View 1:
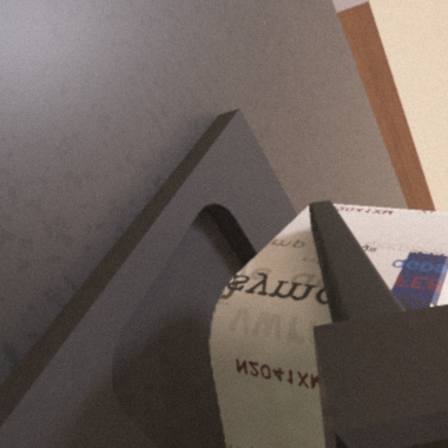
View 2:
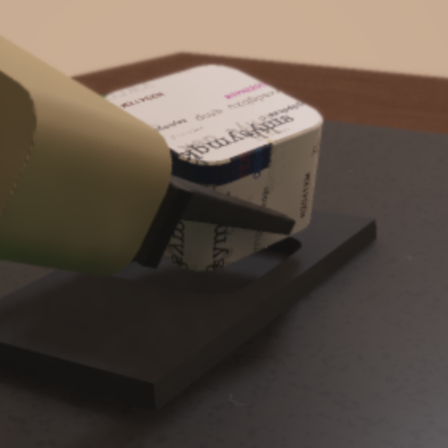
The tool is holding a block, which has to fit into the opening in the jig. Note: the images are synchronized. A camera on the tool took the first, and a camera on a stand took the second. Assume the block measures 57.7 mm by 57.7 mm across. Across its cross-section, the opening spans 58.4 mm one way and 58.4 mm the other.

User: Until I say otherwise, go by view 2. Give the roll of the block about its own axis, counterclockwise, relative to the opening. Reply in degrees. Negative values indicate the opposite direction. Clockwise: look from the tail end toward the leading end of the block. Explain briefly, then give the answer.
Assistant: Across its leading end, its midline runs from x=140, y=238 to x=263, y=187
Matched to the opening, that would run from x=157, y=248 to x=246, y=179
So it's rolled about 16° clockwise
Answer: -16
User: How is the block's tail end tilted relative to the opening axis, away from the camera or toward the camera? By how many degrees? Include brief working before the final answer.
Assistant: If it were straight, the block would be seen about 72° from end-on
It's seen about 58° from end-on
Its tail end leans 72 - 58 = 14° toward the camera, so its leading end points away from the camera
Answer: toward, 14°
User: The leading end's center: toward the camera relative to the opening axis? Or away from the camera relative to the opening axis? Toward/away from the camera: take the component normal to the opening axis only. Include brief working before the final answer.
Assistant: View 2: leading end at x=204, y=212, opening at x=200, y=254
View 1: leading end at x=287, y=343, opening at x=227, y=345
Let g be the gap along the axis, d the offset away from view 2's camera, and s the offset to the right in view 2
s ≈ 2.4 mm
In view 2 it looks 14.5 mm out along the axis: 0.93 g + 0.35 d = 14.5
In view 1 it looks 0.9 mm across the axis (down is positive): -0.99 d + 0.12 s = 0.9
Solving: g = 15.8 mm, d = -0.6 mm
Answer: toward
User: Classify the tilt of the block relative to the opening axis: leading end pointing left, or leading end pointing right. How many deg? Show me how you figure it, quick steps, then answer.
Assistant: Leading end at x=204, y=212
30 mm back along its center line: x=209, y=135
If it were straight, that would be at x=199, y=127
The difference has a component of 9.5 px right
At about 3.0 px/mm, that's 9.5 / 3.0 = 3.2 mm
Its tail end leans asin(3.2 / 30) = 6° that way, so its leading end points left
Answer: left, 6°
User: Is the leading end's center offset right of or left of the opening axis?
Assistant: right
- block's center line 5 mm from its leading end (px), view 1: x=305, y=346
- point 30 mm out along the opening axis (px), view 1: x=336, y=334
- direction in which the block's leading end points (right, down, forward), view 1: [-0.93, -0.04, 0.36]
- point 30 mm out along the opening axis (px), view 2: x=195, y=172
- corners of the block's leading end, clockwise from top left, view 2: x=90, y=202, x=211, y=157, x=319, y=221, x=195, y=279
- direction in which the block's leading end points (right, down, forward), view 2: [-0.05, 0.88, 0.48]
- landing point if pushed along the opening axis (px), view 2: x=207, y=254
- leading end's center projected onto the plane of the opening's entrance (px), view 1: x=233, y=348
